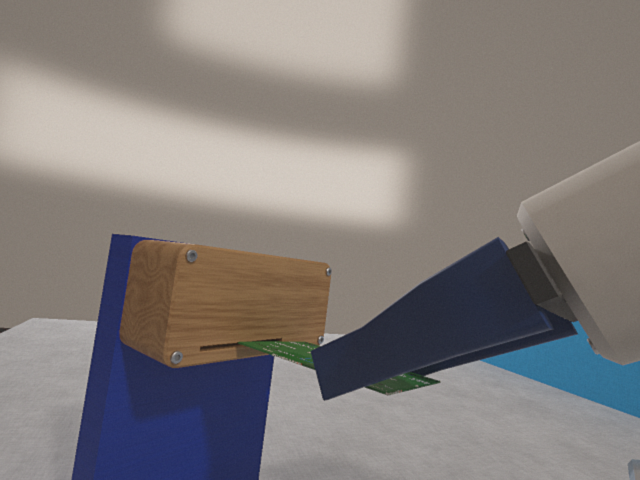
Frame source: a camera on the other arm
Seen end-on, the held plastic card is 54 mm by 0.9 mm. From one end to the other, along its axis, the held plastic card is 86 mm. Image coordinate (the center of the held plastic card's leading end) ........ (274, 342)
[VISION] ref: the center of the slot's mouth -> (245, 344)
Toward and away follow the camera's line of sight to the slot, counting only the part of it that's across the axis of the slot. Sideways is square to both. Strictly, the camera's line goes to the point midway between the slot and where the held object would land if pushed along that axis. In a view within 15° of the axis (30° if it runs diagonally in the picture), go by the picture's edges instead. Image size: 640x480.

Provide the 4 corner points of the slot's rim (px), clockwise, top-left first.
(200, 346), (282, 338), (282, 342), (200, 351)

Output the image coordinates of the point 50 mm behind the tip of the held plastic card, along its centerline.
(347, 365)

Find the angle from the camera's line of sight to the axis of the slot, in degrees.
43.4 degrees

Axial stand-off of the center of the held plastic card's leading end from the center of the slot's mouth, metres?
0.0023 m

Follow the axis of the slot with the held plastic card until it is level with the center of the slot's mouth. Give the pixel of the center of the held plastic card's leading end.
(272, 341)

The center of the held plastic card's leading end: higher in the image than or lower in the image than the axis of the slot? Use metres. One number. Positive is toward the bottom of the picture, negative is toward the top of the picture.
-0.0057

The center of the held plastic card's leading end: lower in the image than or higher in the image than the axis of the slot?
higher

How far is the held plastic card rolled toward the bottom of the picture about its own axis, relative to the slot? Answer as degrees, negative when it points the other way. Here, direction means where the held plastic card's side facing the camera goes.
-4.4

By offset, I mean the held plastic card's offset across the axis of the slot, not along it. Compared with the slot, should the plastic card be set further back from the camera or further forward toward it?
Further forward

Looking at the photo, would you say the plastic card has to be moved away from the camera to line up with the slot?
No

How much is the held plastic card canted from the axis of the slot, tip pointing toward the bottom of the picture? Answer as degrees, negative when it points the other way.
0.0

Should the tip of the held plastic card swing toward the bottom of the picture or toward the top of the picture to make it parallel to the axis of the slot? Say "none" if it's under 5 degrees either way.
none

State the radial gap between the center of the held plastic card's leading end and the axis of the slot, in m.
0.0193 m
